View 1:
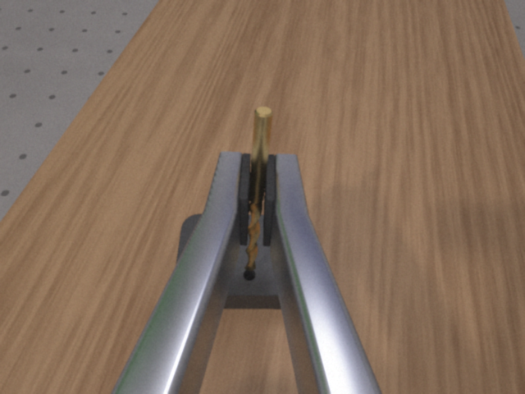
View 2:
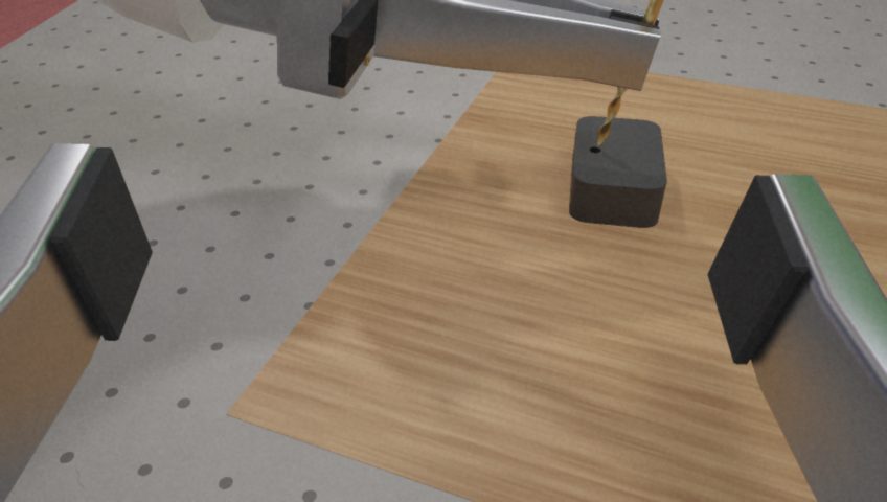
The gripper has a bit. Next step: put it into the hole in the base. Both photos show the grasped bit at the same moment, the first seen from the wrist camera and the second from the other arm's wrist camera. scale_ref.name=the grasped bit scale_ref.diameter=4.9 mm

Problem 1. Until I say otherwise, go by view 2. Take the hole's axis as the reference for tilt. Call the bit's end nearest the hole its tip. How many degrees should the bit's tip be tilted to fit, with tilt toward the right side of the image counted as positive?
12°
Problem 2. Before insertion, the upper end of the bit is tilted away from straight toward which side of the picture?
Right
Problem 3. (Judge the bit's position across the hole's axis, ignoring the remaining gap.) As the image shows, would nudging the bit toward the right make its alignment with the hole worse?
Yes
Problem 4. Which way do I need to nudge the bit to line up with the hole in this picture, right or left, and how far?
Left, 1 mm
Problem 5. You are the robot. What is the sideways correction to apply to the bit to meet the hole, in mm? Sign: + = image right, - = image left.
-1 mm
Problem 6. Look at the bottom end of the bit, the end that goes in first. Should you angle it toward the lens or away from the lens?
toward
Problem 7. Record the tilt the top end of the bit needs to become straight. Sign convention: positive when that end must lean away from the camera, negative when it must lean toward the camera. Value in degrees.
2°
